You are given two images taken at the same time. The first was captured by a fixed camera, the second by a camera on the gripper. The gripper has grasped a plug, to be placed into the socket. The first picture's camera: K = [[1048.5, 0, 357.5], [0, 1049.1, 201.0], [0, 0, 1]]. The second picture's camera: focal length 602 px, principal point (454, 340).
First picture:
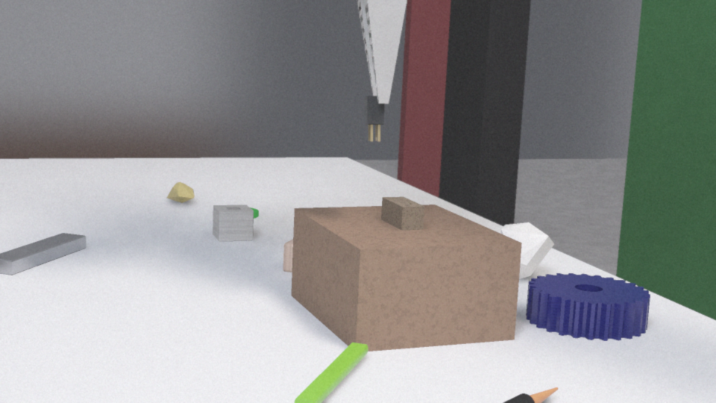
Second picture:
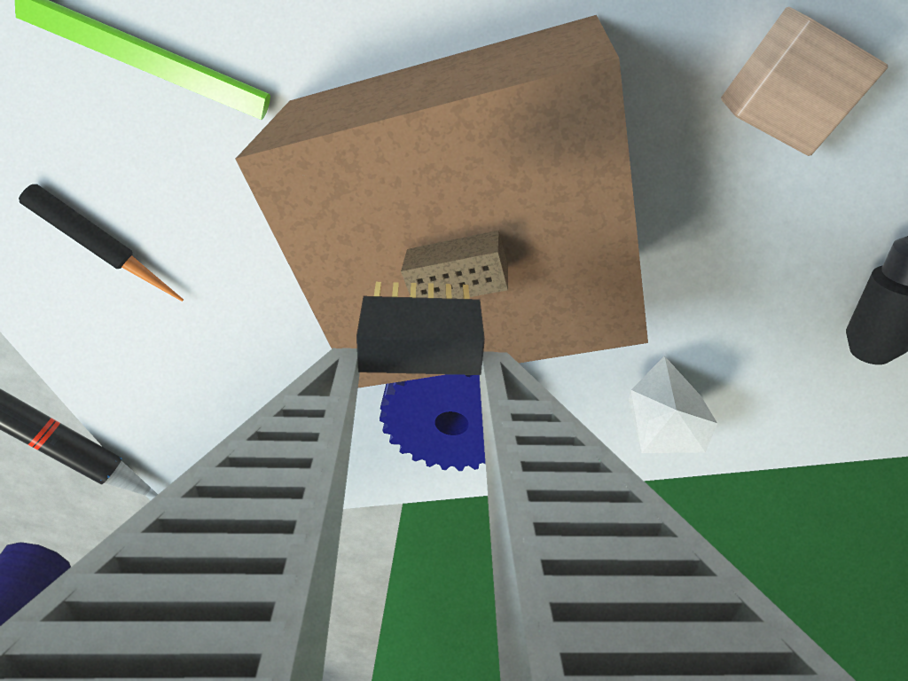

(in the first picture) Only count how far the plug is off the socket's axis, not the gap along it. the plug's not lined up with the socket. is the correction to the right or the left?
to the right
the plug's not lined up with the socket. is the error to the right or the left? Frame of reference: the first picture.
to the left
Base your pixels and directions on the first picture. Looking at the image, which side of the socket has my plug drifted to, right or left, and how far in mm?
Left, 16 mm
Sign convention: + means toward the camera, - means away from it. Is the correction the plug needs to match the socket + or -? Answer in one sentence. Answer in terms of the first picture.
The correction is -.
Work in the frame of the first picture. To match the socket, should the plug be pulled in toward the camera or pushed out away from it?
Pushed out
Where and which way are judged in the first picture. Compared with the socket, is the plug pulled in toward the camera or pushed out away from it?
Pulled in
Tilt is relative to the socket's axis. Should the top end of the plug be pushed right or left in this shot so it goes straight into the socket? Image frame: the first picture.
Right.
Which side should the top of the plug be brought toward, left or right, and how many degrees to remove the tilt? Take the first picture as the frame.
Right, 3°
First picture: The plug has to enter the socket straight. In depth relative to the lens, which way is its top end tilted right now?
Away from the lens
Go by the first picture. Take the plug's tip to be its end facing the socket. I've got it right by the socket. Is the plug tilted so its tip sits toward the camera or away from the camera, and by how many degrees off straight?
Tip toward the camera, 6°
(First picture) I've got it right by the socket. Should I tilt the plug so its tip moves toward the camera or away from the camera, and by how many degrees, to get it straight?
Tip away from the camera, 6°
